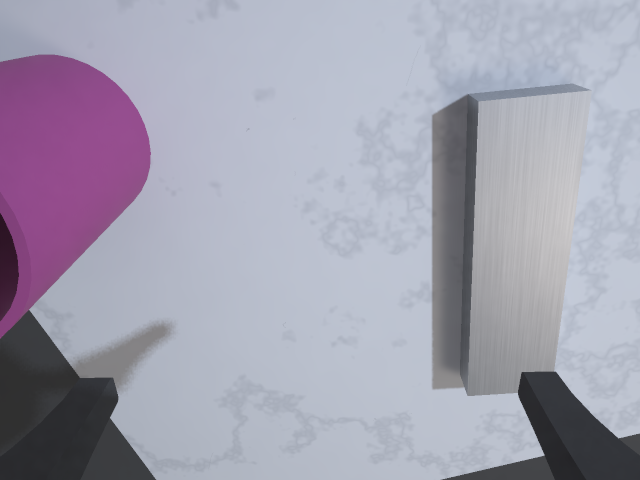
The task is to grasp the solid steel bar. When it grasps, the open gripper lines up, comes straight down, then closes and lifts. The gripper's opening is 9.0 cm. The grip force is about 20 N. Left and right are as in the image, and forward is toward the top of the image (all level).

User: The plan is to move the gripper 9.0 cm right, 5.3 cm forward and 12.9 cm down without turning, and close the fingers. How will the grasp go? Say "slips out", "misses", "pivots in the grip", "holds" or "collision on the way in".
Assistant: misses
